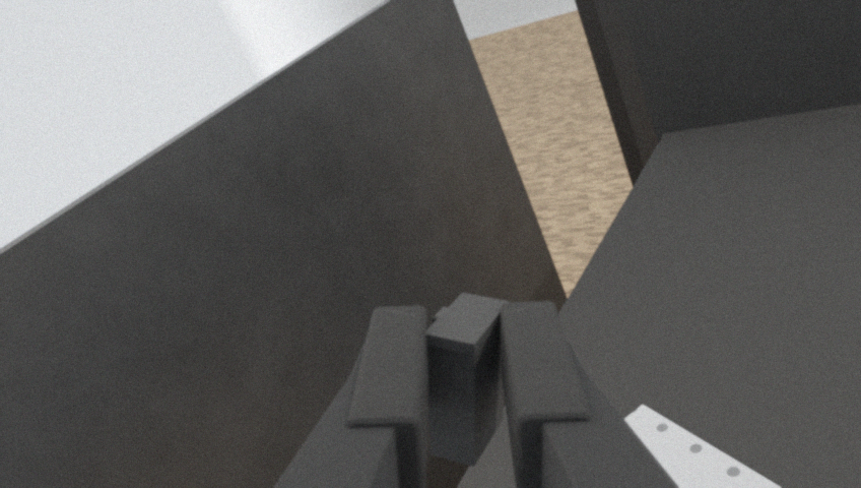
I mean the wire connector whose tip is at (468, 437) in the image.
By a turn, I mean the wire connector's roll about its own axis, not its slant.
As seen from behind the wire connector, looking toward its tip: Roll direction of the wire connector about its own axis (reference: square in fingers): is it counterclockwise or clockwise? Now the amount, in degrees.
clockwise, 23.6°
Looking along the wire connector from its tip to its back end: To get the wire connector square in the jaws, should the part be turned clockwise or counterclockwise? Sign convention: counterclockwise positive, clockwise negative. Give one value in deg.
-23.6
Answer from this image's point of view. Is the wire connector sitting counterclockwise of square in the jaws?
no
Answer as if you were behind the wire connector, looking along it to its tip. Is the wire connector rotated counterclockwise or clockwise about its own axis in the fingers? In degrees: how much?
clockwise, 23.6°
